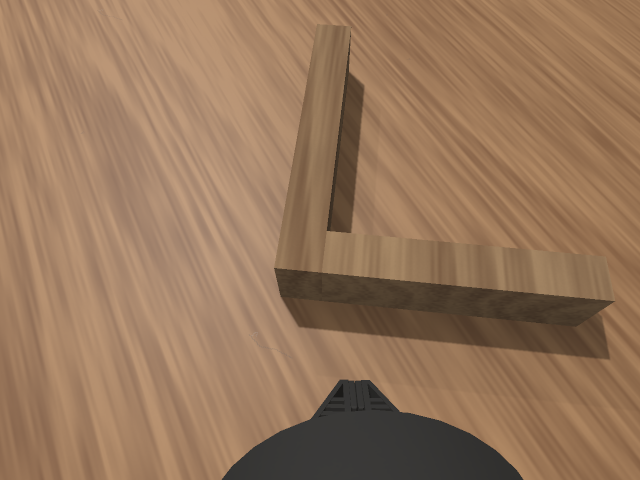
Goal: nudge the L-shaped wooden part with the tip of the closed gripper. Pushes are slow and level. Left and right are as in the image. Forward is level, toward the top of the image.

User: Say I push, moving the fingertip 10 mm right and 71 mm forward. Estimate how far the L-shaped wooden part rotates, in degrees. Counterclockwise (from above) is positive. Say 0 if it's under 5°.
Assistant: 0

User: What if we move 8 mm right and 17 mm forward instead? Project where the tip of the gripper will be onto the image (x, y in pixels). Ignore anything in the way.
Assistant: (375, 353)

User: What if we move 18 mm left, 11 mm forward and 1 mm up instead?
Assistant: (302, 369)

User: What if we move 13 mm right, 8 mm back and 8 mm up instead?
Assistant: (395, 423)

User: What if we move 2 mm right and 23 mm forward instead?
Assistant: (357, 337)
